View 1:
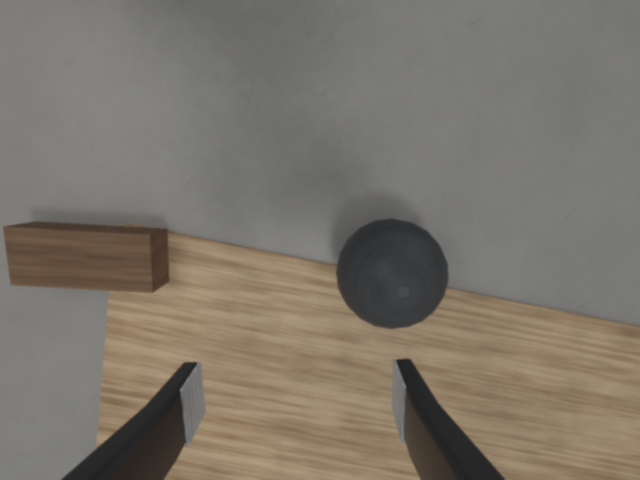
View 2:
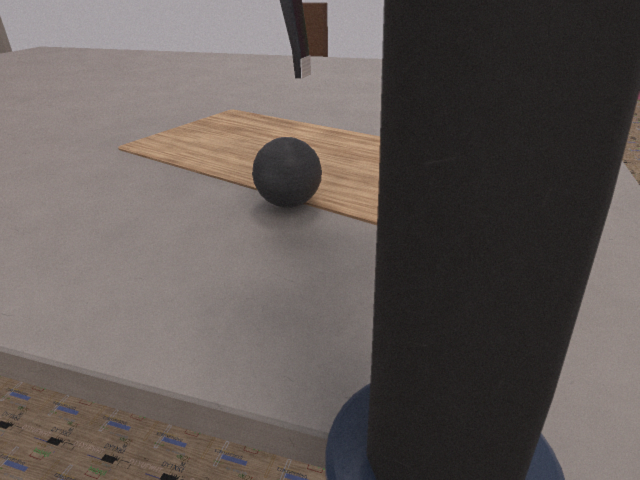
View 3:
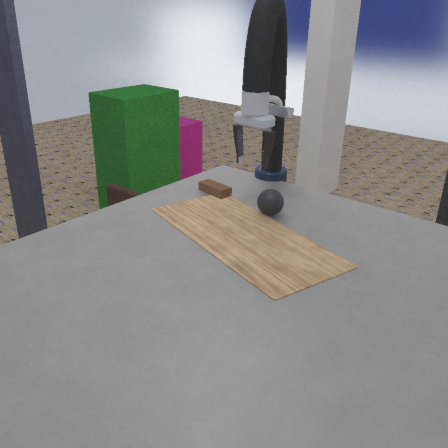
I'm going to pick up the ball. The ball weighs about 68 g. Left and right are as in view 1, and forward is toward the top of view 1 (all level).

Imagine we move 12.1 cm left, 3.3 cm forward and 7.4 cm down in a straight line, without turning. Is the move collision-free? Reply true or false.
true
